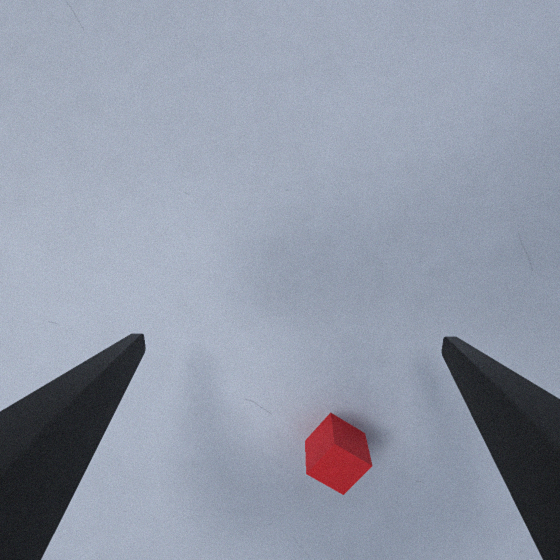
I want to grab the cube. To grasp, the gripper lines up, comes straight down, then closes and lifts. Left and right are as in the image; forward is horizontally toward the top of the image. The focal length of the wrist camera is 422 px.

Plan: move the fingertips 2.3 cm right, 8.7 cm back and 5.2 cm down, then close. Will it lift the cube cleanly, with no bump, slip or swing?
Yes.

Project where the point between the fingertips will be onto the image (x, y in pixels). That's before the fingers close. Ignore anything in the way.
[332, 440]

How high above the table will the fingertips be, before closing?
0.5 cm
